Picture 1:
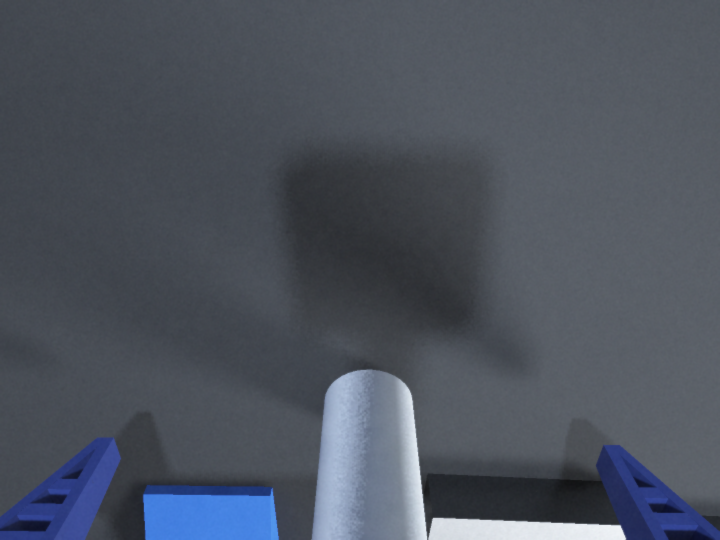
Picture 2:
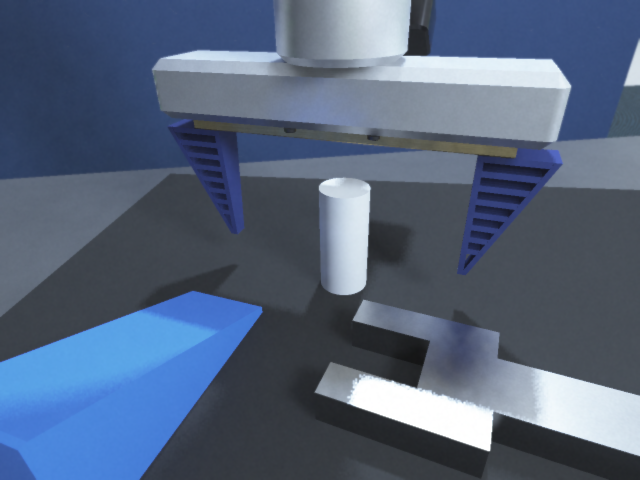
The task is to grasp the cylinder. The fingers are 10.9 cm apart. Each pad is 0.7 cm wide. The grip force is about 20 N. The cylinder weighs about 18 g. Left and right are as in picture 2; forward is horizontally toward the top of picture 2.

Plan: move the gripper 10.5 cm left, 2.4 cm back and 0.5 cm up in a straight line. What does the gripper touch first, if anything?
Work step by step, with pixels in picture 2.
Path of the gripper's tip: (340, 248) to (98, 271)
Height above the table: 1.7 cm to 2.3 cm
Nothing is in the way.
Answer: Nothing
